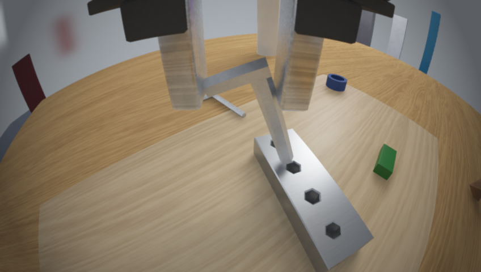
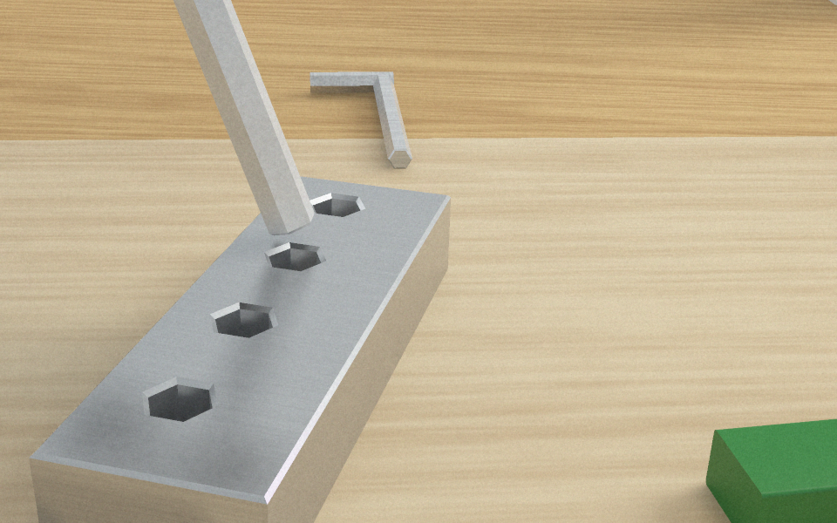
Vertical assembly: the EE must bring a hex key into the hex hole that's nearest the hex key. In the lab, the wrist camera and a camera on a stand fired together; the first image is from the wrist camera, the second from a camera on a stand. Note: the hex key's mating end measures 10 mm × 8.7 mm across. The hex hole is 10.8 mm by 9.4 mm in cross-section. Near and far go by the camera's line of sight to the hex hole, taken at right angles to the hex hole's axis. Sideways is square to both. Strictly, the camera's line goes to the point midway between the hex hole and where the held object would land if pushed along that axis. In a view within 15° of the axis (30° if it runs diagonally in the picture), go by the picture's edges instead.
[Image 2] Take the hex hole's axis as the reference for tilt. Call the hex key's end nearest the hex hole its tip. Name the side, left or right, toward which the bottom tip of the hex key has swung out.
right
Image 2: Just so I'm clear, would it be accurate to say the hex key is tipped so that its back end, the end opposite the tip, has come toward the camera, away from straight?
No
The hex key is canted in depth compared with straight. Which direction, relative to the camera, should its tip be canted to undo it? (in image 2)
Away from the camera
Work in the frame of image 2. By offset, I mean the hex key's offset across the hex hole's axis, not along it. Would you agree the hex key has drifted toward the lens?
No
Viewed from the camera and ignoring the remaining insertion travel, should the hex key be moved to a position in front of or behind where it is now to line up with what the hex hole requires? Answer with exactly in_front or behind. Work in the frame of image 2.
in_front
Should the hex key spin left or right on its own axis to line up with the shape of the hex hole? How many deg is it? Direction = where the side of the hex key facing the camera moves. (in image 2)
18° right
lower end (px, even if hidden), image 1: [286, 158]
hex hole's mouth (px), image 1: [293, 167]
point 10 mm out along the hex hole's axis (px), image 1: [296, 157]
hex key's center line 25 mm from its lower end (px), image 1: [279, 135]
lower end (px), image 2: [293, 226]
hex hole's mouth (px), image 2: [295, 256]
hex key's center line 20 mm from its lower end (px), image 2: [255, 132]
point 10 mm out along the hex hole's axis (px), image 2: [293, 209]
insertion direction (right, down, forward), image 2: [-0.03, 0.89, 0.45]
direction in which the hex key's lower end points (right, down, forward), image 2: [0.32, 0.88, 0.35]
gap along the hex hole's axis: 3.2 mm
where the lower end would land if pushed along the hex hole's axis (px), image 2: [293, 240]
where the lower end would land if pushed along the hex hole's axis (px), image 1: [286, 161]
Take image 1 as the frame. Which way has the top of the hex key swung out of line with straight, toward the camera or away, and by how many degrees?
Toward the camera, 14°
